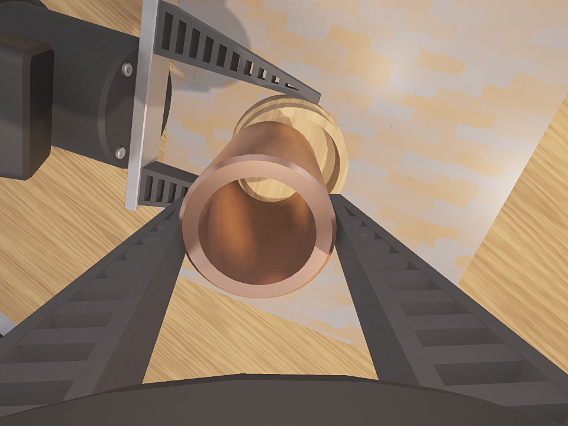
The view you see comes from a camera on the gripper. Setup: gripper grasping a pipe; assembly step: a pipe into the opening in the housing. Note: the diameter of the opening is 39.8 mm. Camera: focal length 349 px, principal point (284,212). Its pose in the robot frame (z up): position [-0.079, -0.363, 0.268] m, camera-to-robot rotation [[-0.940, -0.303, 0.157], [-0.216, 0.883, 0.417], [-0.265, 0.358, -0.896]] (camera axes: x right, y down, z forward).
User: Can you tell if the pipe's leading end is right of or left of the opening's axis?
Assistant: Left

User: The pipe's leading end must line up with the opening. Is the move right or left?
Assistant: Right

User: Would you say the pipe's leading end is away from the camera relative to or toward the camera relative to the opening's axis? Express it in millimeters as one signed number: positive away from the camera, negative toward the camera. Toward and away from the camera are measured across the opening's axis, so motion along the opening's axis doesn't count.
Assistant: -3.3

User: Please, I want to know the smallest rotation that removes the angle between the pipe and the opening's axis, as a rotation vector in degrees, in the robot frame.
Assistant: [-3, -5, -1]

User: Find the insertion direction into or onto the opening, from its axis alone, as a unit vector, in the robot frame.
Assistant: [0.32, 0.00, -0.95]

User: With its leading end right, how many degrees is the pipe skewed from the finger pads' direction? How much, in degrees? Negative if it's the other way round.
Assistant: 4

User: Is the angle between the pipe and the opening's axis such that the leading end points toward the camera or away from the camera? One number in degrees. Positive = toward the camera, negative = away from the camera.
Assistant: -5

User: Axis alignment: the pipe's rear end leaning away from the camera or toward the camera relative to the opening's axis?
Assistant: Toward

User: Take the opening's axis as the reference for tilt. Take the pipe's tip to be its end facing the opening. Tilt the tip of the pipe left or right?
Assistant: Left

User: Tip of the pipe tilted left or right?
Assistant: Right
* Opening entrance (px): (289,168)
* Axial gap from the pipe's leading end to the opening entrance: 7.4 mm
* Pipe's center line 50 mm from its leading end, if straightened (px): (274,237)
